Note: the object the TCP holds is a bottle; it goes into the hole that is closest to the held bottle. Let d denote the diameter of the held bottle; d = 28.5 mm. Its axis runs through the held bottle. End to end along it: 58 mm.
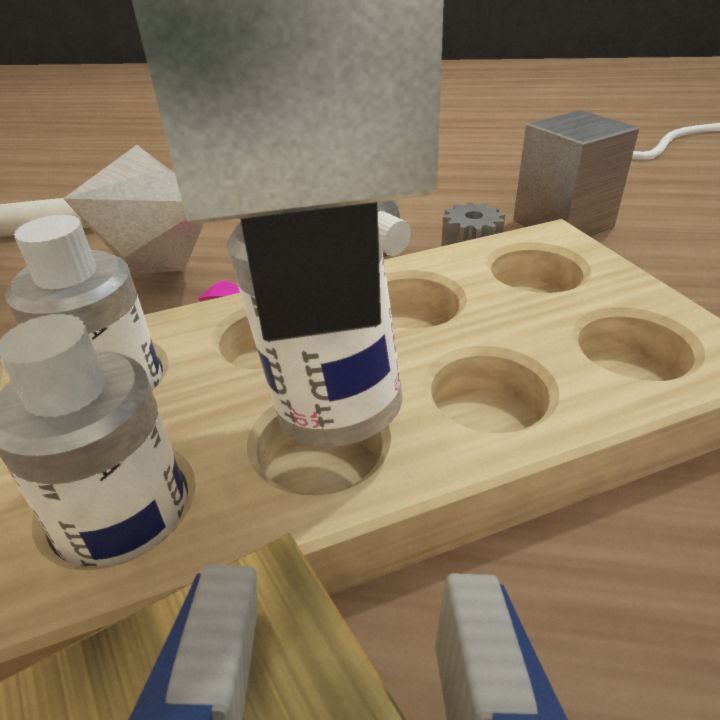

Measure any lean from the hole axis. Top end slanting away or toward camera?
away

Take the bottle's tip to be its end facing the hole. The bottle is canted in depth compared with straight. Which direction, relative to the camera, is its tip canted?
Toward the camera

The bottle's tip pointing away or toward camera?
toward

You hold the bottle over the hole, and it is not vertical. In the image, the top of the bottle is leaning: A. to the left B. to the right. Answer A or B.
A

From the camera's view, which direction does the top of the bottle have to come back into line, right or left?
Right

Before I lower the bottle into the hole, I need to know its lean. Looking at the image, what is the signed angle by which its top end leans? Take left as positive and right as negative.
6°

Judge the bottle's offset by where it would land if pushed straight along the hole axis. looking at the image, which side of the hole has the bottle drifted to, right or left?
right

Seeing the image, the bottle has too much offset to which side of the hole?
The right
